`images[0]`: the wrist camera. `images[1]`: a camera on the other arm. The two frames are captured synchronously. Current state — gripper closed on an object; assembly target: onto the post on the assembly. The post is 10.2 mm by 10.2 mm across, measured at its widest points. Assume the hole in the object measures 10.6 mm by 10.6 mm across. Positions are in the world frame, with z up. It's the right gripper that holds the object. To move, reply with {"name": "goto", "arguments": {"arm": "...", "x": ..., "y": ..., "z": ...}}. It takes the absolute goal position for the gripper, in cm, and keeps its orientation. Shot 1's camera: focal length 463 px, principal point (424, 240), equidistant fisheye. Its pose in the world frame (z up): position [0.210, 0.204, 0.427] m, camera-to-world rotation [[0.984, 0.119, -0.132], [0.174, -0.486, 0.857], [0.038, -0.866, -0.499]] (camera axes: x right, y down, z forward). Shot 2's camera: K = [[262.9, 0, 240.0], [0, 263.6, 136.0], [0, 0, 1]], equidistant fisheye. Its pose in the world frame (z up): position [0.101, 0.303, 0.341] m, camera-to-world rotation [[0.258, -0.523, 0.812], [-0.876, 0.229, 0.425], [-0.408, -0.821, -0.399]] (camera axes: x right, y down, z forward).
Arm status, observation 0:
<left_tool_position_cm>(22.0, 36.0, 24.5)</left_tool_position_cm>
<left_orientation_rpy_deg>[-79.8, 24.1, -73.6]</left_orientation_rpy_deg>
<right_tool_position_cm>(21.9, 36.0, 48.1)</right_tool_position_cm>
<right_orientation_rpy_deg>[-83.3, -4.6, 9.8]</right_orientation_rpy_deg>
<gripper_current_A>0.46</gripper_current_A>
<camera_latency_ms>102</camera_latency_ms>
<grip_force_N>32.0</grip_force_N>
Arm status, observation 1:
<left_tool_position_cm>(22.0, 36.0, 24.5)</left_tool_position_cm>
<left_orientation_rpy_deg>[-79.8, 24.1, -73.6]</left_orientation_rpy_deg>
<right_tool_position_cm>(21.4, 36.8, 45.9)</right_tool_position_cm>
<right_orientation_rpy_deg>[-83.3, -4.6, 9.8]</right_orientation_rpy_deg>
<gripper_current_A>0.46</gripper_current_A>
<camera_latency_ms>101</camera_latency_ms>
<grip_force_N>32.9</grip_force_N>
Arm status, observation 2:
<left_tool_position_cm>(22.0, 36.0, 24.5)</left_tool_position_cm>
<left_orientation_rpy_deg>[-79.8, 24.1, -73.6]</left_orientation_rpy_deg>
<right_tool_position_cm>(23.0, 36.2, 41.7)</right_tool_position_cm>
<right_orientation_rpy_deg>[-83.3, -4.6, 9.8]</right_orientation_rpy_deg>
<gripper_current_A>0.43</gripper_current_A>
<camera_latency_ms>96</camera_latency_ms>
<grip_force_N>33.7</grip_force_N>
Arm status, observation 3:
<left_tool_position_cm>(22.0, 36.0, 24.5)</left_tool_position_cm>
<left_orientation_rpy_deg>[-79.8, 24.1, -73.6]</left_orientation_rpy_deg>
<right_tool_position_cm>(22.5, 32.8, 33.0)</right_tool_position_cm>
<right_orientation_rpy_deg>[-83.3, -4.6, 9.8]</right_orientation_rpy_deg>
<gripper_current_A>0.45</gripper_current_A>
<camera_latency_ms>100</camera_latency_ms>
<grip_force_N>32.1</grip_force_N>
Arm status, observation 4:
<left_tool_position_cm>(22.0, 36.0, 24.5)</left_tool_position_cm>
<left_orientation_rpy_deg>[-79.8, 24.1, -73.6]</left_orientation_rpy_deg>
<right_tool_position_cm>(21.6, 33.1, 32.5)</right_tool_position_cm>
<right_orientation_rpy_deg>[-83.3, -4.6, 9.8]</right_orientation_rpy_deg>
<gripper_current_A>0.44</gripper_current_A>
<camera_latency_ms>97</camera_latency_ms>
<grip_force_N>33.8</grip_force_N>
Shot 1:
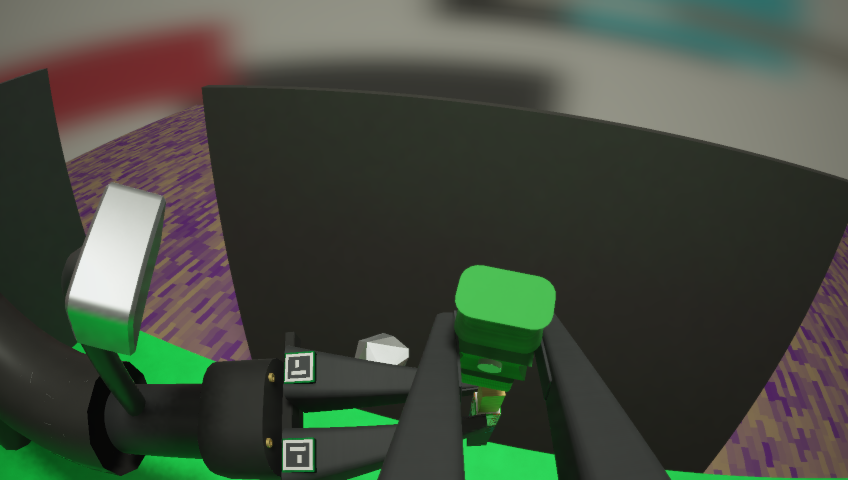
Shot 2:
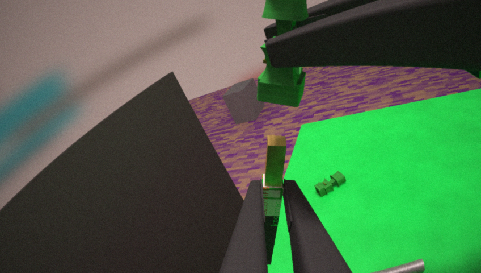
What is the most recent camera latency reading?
97 ms
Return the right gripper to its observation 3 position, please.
{"name": "goto", "arguments": {"arm": "right", "x": 22.5, "y": 32.8, "z": 33.0}}
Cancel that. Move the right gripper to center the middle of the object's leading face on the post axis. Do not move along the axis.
{"name": "goto", "arguments": {"arm": "right", "x": 22.0, "y": 33.2, "z": 32.5}}
